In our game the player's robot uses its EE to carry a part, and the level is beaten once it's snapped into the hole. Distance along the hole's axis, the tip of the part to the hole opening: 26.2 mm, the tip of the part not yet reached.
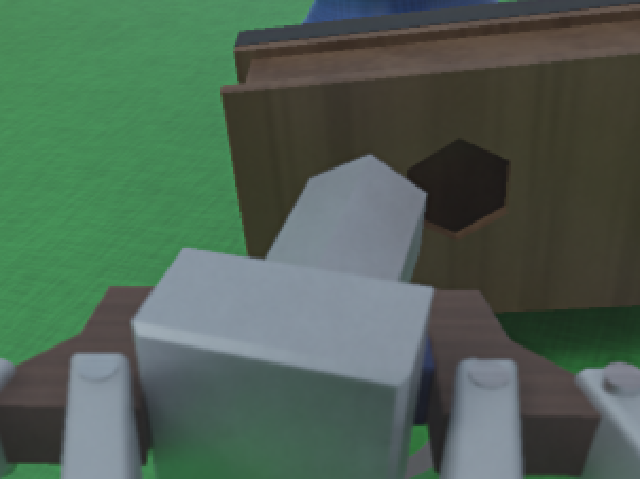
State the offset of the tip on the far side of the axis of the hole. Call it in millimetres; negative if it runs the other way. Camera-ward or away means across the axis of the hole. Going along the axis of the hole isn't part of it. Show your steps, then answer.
Tip at x=365, y=215, hole at x=458, y=191
Gap along the axis ≈ 26.2 mm
Pushed straight in, it lands at x=364, y=146
Its miss has a component of 58.9 px towards the camera
Scale that way ≈ 4.8 px/mm
Offset = 58.9 / 4.8 = 12.3 mm
So: -12.3
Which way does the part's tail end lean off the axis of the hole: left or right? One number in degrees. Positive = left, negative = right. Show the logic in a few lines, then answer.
Tip at x=365, y=215
50 mm back along its center line: x=277, y=421
If it were straight, that would be at x=367, y=428
The difference has a component of 88.3 px left
At about 8.37 px/mm, that's 88.3 / 8.37 = 10.5 mm
Its tail end leans asin(10.5 / 50) = 12° that way, so its tip points right
So: 12
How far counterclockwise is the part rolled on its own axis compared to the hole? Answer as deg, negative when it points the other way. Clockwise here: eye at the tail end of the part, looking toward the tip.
-7
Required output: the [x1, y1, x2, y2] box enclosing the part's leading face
[309, 157, 425, 268]
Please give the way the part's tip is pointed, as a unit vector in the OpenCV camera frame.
[0.31, -0.63, 0.72]
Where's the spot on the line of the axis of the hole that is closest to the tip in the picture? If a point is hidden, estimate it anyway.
x=471, y=265
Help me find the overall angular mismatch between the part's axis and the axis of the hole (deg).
12°
